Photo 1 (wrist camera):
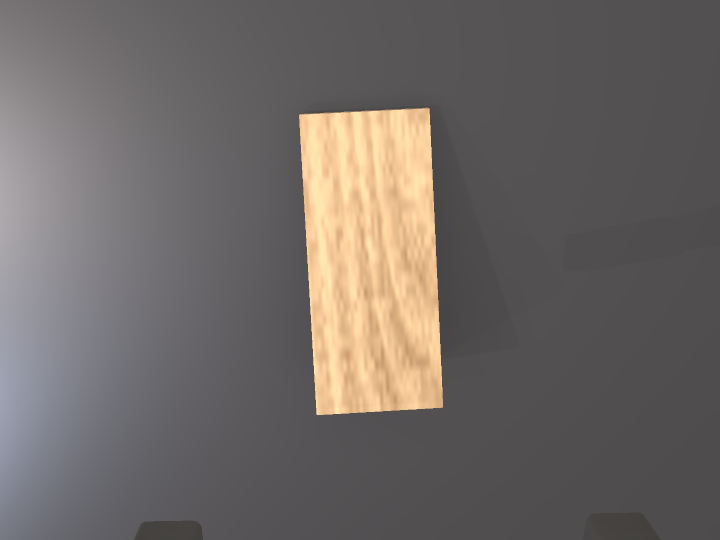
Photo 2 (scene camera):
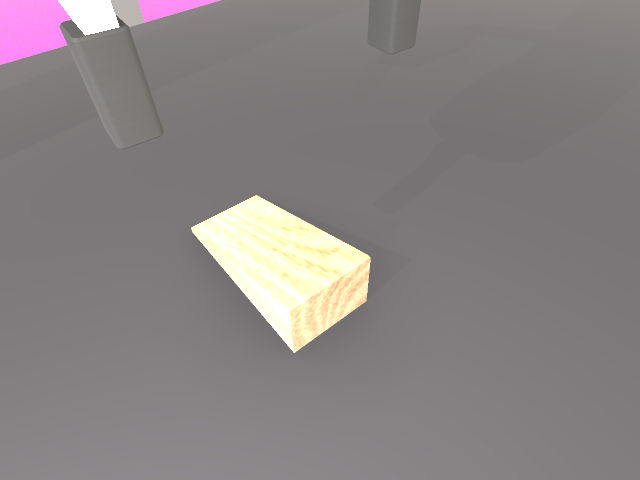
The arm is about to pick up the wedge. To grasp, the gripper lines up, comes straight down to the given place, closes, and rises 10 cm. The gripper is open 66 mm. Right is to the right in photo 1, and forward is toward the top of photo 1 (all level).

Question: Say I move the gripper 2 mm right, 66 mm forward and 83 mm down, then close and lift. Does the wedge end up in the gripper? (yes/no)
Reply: no
